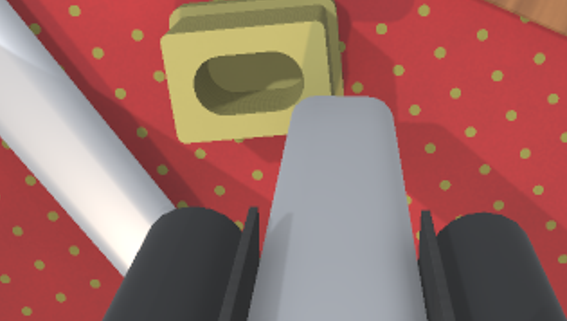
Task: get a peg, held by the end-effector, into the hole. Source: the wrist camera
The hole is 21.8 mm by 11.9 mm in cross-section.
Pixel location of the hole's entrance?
(248,84)
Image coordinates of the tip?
(342,122)
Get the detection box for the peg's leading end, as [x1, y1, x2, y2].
[291, 95, 393, 148]
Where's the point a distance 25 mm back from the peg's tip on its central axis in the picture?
(341,164)
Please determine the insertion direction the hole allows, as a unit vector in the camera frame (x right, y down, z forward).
[-0.01, -0.41, 0.91]
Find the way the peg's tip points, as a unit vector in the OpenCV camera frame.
[0.00, -0.41, 0.91]
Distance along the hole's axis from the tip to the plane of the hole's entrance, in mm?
0.2 mm
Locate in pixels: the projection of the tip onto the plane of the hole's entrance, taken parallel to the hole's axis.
(342,122)
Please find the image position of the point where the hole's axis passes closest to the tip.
(248,84)
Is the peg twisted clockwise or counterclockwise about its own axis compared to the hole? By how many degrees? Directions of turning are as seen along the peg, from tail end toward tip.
6.4 deg clockwise
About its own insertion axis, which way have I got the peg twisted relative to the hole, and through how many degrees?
Clockwise, through 6.4 degrees.
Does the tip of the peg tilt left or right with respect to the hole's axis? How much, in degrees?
0.1 deg right
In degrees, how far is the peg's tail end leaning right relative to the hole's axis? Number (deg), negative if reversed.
-0.1
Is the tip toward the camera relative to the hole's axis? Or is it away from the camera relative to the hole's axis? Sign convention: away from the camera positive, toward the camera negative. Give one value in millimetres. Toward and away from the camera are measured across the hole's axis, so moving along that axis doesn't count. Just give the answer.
+3.6
